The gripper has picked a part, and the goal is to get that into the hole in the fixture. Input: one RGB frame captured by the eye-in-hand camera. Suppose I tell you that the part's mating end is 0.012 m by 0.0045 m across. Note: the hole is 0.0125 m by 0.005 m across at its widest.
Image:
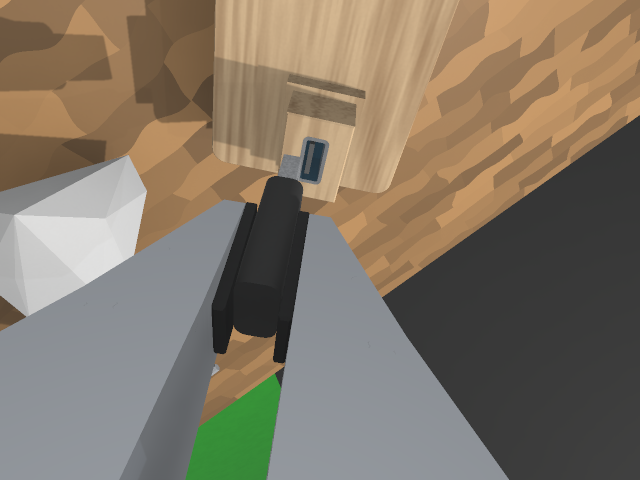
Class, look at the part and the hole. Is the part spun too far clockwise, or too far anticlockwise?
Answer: anticlockwise
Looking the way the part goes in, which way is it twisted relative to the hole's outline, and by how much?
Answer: Counterclockwise, 3°
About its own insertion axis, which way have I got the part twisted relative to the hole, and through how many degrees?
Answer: Counterclockwise, through 3 degrees.
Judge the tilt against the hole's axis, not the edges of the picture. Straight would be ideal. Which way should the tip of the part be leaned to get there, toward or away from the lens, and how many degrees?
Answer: Away from the lens, 2°
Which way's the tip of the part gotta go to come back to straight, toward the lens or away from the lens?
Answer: Away
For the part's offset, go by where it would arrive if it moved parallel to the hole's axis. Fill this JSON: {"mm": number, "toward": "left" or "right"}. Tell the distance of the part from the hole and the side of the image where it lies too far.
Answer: {"mm": 4.9, "toward": "left"}
